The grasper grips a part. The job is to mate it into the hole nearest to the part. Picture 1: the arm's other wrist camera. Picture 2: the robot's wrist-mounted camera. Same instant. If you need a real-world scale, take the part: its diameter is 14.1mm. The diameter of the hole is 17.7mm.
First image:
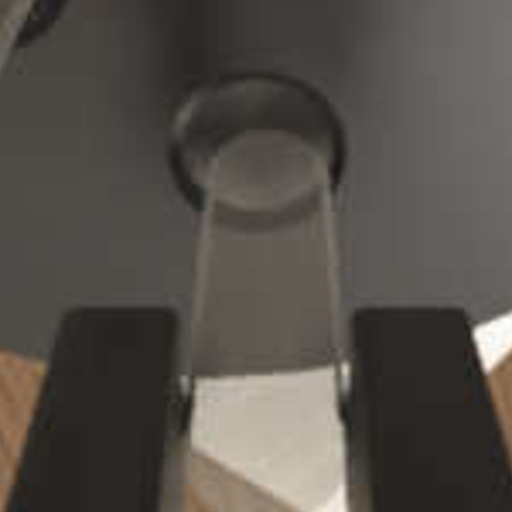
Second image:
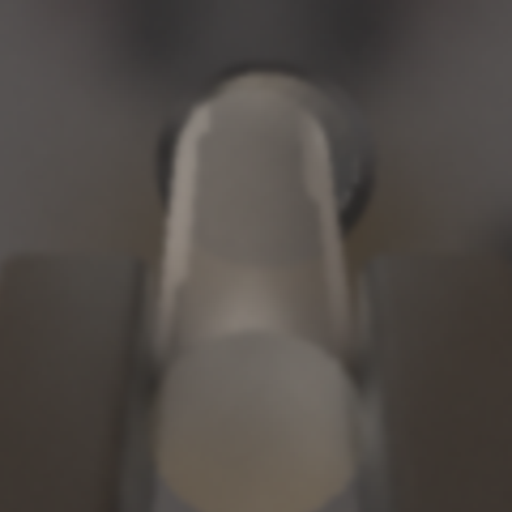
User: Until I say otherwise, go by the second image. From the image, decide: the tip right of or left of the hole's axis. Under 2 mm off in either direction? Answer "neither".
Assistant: neither

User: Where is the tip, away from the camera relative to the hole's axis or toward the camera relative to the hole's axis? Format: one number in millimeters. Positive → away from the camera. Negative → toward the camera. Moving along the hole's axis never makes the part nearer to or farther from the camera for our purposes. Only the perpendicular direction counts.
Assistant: -2

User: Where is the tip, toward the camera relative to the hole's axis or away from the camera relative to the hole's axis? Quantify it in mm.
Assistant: toward, 2 mm
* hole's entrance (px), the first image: [257, 153]
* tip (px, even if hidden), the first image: [268, 180]
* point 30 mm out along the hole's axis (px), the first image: [255, 287]
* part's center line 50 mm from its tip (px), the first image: [264, 456]
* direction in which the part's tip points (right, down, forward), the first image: [0.01, -0.40, 0.92]
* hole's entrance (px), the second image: [266, 166]
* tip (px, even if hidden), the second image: [252, 157]
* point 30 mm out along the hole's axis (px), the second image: [268, 304]
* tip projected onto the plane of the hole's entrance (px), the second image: [252, 146]
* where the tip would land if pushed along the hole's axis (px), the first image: [268, 169]

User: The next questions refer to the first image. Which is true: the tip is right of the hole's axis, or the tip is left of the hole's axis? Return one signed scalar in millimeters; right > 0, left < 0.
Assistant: 1
